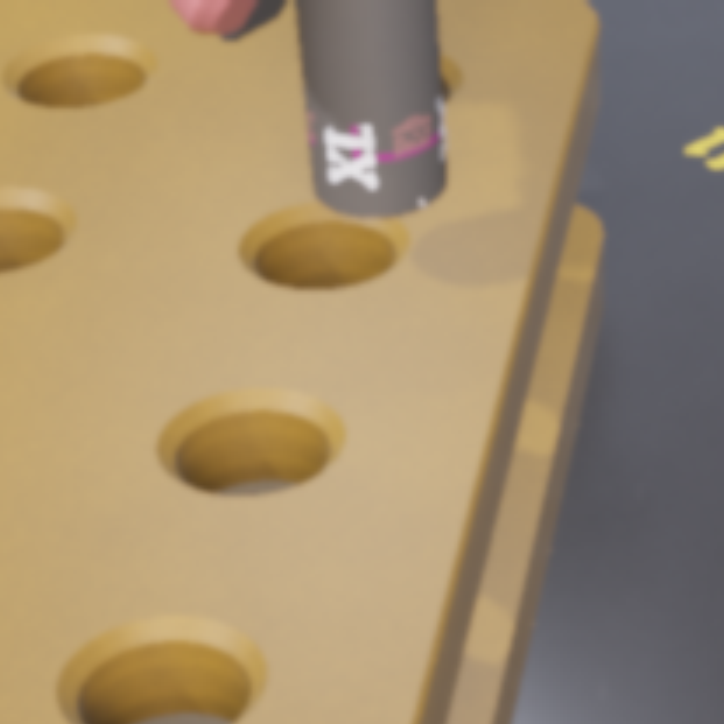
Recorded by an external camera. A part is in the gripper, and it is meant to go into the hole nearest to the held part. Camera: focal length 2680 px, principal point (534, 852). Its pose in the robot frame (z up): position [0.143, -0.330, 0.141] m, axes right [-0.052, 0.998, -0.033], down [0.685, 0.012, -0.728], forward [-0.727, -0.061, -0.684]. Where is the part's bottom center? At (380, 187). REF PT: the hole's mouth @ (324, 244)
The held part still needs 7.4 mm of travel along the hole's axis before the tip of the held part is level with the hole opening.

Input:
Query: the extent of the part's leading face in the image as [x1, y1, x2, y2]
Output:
[315, 155, 445, 221]

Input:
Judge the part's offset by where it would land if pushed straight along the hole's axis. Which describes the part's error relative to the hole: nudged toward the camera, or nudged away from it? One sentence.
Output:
It's nudged toward the camera.

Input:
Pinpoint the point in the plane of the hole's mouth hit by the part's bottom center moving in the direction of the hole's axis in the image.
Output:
(387, 271)

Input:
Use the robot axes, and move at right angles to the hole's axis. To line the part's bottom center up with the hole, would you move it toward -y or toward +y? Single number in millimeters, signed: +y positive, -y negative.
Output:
-5.5

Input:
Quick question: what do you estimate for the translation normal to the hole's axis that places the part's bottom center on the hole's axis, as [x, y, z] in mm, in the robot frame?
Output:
[-4.1, -5.5, 0.0]

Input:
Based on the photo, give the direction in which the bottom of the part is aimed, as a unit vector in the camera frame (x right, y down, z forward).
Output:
[0.03, 0.73, 0.68]

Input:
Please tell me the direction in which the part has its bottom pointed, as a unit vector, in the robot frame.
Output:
[0.00, 0.00, -1.00]

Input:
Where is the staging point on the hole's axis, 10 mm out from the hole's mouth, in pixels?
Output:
(312, 131)

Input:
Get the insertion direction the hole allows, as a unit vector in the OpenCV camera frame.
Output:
[0.03, 0.73, 0.68]

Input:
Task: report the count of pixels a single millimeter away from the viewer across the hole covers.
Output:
6.4

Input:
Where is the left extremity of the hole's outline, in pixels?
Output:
(252, 250)

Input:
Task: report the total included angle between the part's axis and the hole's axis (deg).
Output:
0.0°
